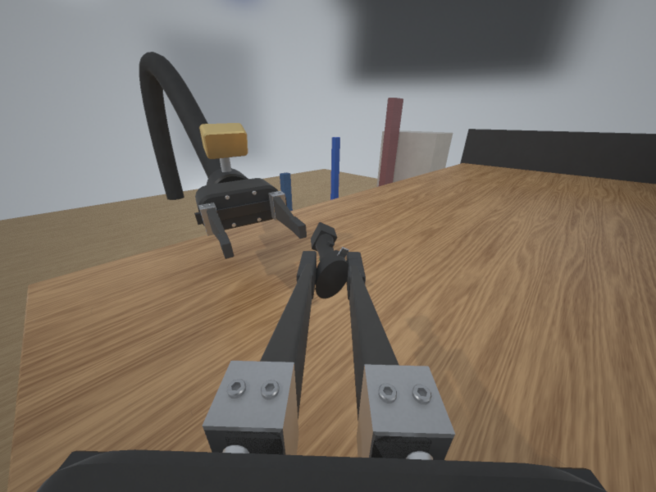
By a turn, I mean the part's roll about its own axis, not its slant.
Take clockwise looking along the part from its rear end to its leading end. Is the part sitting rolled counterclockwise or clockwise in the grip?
Clockwise

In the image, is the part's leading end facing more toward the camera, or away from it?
Away

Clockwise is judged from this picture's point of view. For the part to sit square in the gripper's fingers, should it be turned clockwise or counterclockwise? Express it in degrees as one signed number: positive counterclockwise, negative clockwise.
26

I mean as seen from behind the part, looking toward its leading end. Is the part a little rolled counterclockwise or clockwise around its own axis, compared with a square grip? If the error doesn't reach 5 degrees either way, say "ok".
Clockwise
